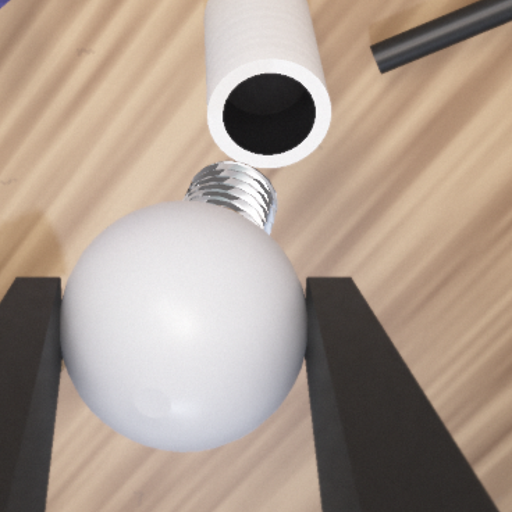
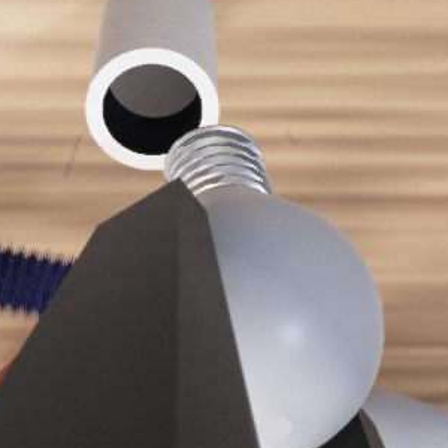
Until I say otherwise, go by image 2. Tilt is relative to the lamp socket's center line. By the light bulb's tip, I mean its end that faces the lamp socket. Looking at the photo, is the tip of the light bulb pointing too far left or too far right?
It's pointing too far left.
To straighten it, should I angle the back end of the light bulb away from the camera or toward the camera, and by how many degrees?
Toward the camera, 11 degrees
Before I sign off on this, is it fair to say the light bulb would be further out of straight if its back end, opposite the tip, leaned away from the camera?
Yes
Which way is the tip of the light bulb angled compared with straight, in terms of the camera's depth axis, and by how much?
Toward the camera, 11°
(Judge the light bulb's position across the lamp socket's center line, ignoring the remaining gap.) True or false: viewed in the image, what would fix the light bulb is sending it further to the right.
False
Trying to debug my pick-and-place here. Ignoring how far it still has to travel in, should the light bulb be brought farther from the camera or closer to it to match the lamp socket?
Closer
